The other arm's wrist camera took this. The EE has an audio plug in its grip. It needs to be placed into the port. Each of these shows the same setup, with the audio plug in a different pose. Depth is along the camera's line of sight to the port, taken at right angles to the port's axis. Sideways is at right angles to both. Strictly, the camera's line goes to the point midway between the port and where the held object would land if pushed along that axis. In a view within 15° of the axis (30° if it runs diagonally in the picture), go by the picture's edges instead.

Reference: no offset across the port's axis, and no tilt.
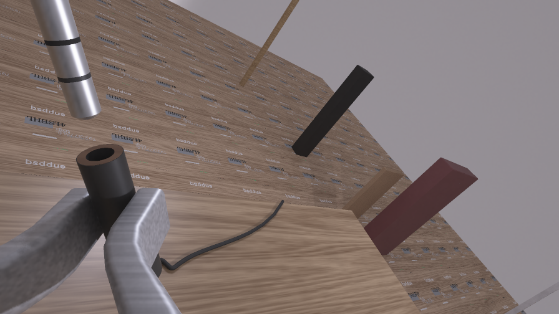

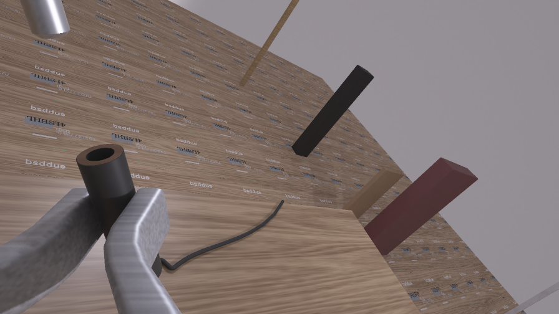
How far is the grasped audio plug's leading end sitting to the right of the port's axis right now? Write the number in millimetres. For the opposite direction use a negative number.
-1.4
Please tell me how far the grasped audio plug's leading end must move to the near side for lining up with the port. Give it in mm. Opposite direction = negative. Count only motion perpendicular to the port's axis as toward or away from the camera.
-4.3
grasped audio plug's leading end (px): [53, 36]
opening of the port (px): [100, 154]
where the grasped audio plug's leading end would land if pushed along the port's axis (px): [96, 163]

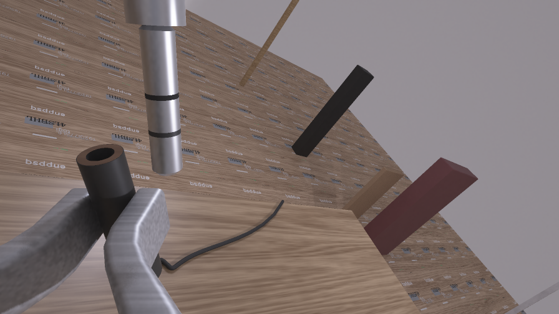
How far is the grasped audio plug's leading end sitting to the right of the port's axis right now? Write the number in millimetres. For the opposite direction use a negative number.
12.9
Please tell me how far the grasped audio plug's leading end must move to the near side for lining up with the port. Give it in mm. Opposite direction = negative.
-18.7
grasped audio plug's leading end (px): [167, 171]
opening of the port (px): [100, 154]
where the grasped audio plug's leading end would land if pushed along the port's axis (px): [169, 178]

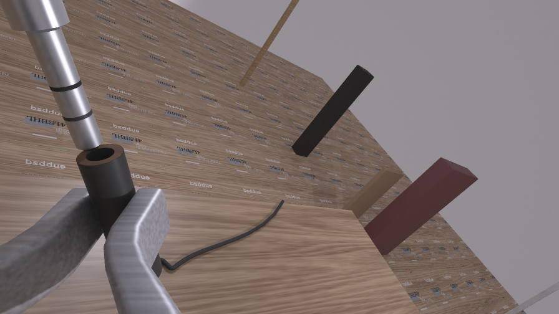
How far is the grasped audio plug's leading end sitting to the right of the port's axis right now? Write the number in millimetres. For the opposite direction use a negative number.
-1.5
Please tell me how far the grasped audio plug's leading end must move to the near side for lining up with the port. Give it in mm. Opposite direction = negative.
5.2
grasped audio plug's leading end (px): [90, 146]
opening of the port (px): [100, 154]
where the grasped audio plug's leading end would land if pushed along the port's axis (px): [91, 147]

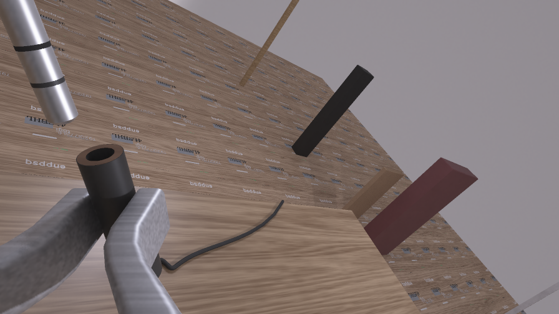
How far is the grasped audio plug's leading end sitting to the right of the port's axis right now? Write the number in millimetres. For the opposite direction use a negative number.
-4.8
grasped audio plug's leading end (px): [64, 120]
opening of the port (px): [100, 154]
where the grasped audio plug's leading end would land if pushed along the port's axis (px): [78, 156]
